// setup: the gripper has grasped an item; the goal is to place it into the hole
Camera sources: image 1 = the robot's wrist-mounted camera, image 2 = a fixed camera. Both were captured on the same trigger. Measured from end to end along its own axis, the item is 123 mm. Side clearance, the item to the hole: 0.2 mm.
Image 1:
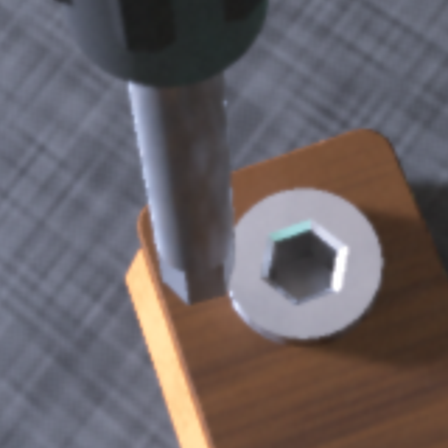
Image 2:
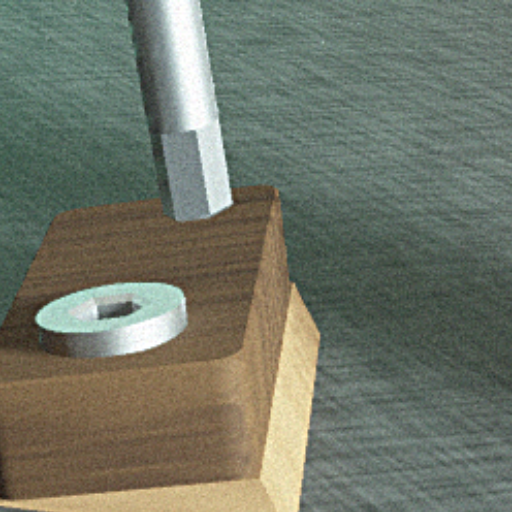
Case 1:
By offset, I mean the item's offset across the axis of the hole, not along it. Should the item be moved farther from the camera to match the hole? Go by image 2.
Yes

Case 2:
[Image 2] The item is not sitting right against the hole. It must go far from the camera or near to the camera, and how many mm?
Far from the camera, by 1.1 mm.

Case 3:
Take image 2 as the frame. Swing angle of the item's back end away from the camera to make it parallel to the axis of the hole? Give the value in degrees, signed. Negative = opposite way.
0

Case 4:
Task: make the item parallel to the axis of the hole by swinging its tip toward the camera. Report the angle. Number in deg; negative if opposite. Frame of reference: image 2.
0

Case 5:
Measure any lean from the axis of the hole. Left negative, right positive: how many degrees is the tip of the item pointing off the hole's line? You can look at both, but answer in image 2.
2°

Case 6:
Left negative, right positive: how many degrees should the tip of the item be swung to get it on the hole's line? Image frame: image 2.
-2°

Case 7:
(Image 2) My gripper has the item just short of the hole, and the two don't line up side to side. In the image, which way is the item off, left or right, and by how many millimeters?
Right, 11.0 mm

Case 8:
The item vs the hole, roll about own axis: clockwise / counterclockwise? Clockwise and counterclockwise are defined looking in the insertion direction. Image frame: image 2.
Clockwise

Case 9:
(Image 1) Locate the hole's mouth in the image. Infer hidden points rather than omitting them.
(303, 262)

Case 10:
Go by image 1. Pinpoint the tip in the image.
(199, 271)

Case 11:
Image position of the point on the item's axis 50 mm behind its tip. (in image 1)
(172, 46)

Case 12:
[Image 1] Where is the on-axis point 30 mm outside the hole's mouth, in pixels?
(294, 152)

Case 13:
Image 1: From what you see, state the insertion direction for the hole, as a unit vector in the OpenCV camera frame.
[0.05, 0.46, 0.89]

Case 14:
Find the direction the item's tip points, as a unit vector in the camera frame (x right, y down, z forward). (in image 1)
[0.01, 0.48, 0.88]

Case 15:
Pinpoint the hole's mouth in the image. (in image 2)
(109, 306)

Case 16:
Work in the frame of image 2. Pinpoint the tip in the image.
(198, 212)

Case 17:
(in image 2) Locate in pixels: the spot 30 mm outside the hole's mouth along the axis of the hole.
(70, 41)

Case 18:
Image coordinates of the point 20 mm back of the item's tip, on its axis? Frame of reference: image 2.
(167, 31)

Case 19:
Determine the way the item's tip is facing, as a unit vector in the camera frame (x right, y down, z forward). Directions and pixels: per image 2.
[0.24, 0.89, 0.38]

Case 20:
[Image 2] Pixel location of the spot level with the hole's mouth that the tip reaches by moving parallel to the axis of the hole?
(208, 293)

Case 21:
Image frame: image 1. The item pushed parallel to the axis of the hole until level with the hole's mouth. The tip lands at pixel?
(206, 301)

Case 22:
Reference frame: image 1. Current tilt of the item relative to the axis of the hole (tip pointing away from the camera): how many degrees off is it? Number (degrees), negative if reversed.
0

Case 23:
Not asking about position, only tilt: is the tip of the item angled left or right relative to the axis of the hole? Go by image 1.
Left

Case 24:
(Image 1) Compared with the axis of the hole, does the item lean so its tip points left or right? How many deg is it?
Left, 2°
